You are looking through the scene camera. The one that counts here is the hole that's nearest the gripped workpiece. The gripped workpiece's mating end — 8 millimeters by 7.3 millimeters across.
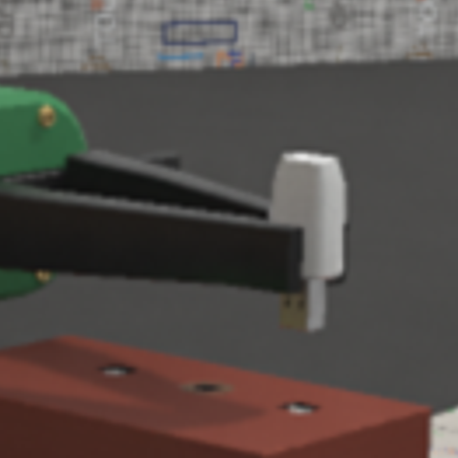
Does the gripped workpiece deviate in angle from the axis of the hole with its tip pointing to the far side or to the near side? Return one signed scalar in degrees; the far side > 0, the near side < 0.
0

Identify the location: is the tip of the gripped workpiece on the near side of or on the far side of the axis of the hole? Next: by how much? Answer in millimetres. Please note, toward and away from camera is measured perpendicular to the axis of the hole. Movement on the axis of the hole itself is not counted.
Hard to tell from this view: probably between 4.0 mm to the near side and 10.0 mm to the far side. A closer look or another angle would help.

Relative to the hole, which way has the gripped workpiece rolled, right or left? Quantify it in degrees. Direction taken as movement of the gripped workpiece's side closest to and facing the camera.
Hard to tell from this view: probably between 25° left and 20° right. A closer look or another angle would help.

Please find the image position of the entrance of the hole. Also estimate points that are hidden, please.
[300, 407]

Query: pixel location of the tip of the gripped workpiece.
[303, 326]

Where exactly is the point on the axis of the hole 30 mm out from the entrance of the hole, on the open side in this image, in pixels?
[304, 274]

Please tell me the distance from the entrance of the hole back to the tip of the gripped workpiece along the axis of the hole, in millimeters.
18.1 mm

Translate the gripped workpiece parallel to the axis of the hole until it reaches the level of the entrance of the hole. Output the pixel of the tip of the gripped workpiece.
[300, 407]
